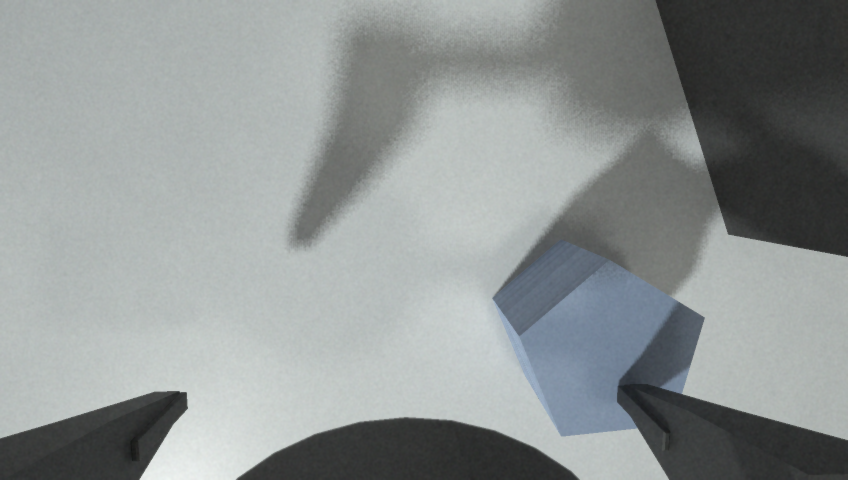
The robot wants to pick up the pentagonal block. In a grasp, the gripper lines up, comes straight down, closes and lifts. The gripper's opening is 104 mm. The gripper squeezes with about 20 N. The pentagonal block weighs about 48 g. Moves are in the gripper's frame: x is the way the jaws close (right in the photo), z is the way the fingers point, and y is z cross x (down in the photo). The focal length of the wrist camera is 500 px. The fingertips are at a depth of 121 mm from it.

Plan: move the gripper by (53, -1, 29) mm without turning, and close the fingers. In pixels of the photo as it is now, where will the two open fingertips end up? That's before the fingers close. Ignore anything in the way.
(407, 351) and (744, 347)

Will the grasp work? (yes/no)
yes
